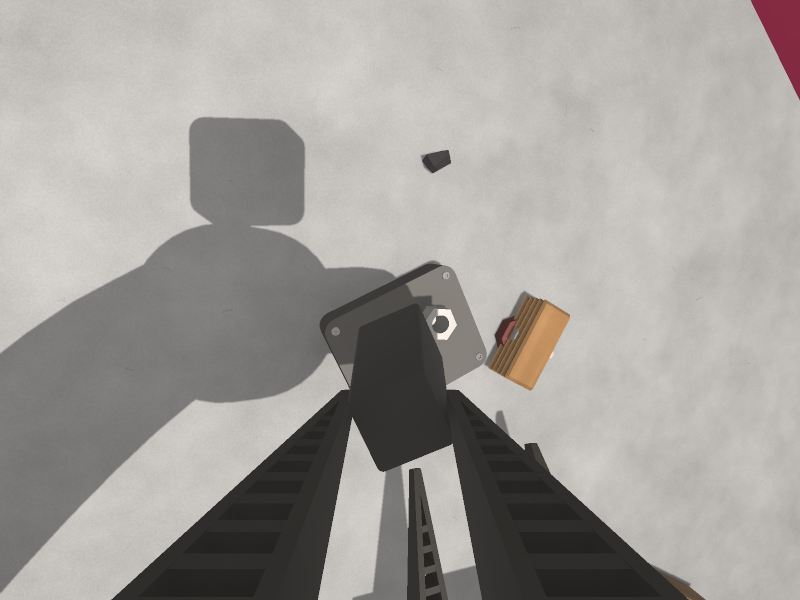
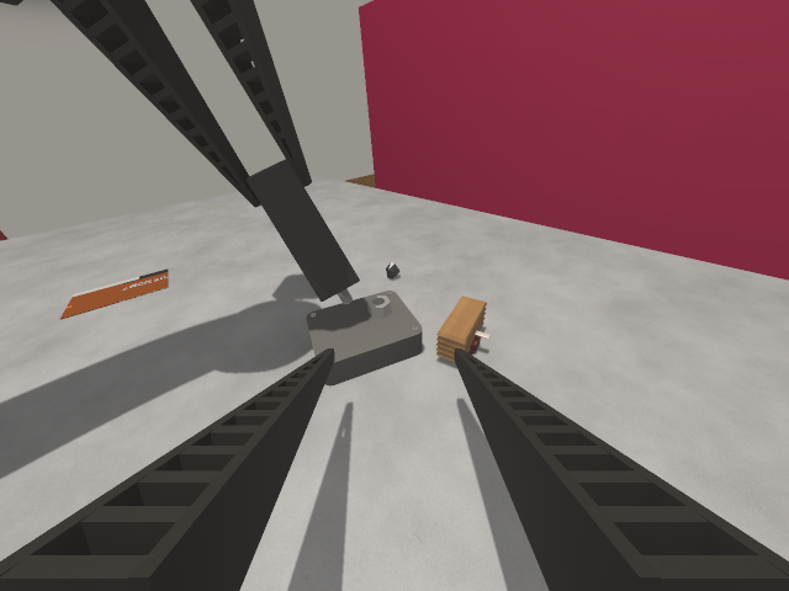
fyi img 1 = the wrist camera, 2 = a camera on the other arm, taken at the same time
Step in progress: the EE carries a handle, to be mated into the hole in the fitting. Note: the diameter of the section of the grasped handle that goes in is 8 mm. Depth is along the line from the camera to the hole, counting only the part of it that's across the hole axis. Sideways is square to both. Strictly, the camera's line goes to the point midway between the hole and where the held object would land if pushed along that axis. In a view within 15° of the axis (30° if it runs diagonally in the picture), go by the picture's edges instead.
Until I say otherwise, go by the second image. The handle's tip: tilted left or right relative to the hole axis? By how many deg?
17° right
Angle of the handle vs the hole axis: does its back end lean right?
No
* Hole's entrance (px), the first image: (440, 324)
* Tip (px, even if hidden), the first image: (400, 334)
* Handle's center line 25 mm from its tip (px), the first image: (400, 349)
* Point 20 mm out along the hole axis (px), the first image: (457, 332)
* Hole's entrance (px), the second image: (378, 301)
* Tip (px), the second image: (348, 301)
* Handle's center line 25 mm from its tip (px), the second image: (331, 273)
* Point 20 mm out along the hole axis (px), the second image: (376, 278)
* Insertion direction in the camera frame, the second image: [0.06, 0.82, 0.57]
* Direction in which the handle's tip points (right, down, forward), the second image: [0.35, 0.75, 0.56]
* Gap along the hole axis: 3 mm
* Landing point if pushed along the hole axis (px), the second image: (348, 304)
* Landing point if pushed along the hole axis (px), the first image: (398, 333)
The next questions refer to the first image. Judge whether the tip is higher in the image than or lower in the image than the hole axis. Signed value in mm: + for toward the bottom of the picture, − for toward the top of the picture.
14
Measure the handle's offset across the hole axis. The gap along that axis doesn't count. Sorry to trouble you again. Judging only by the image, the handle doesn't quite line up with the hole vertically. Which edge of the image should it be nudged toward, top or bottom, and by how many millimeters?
Top, 14 mm
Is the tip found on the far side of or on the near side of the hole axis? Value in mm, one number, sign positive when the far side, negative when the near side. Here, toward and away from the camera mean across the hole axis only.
-17
